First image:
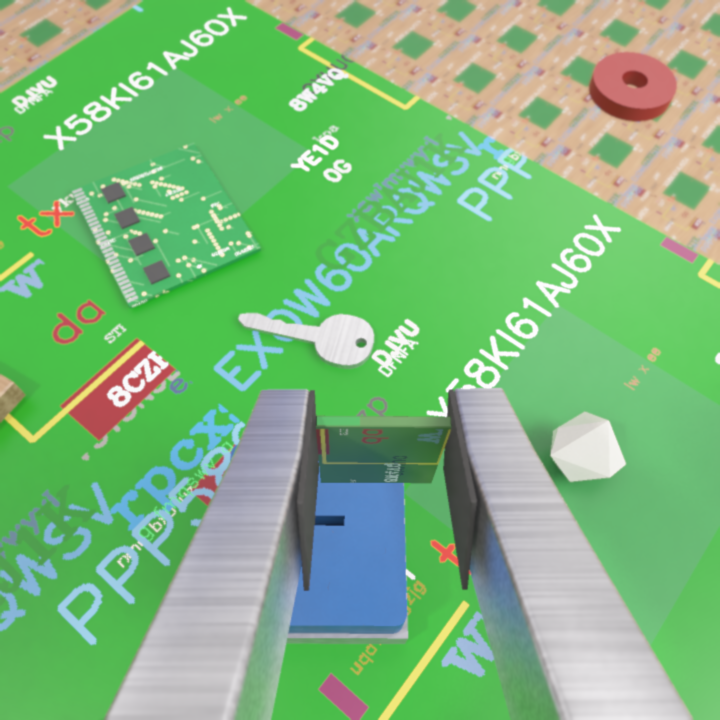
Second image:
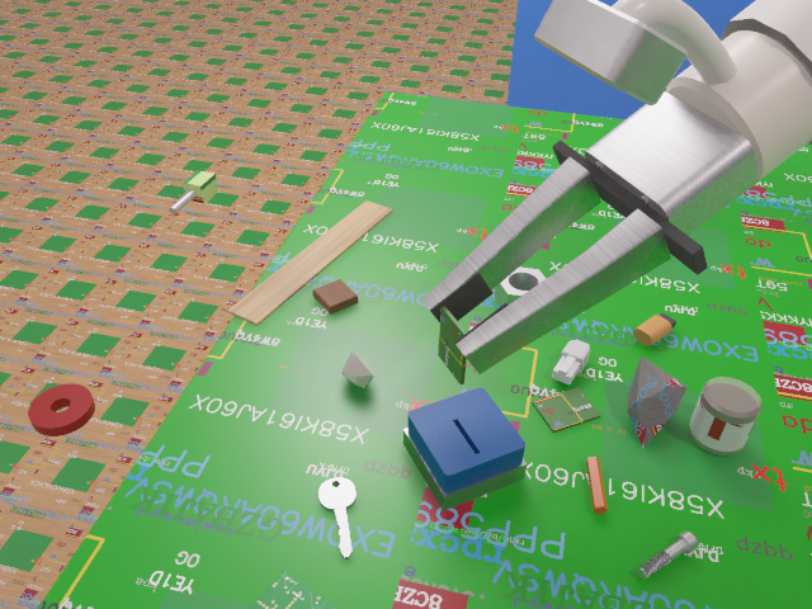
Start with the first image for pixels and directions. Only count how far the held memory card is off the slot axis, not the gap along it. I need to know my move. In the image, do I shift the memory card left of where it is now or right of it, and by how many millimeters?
Left of it, 19 mm
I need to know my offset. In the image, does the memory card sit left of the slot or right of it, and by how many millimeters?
Right of it, 19 mm
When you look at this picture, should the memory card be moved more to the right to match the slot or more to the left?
left
